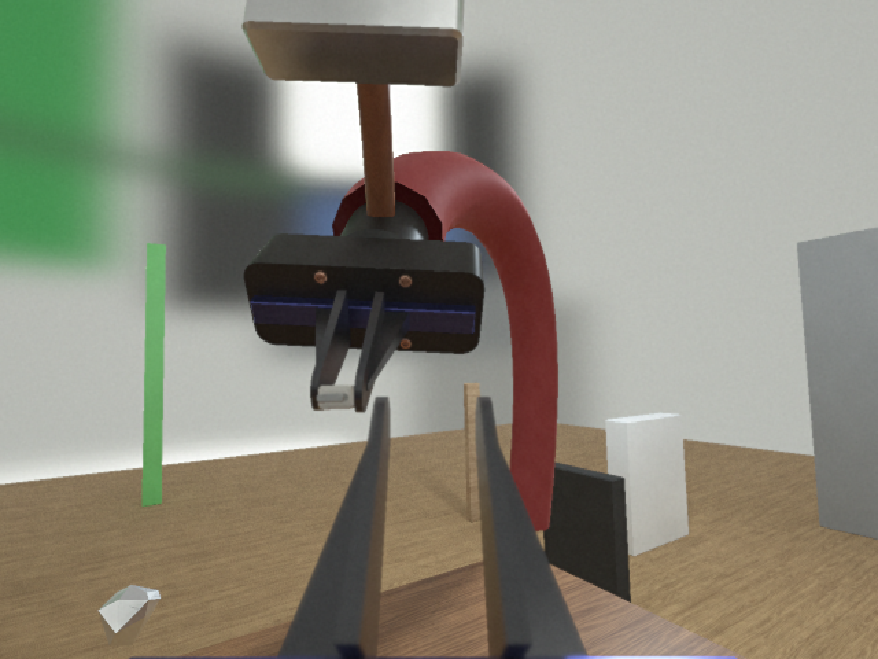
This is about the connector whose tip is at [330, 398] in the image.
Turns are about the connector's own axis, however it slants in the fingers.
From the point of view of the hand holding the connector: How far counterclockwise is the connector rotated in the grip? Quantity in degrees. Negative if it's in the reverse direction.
-4
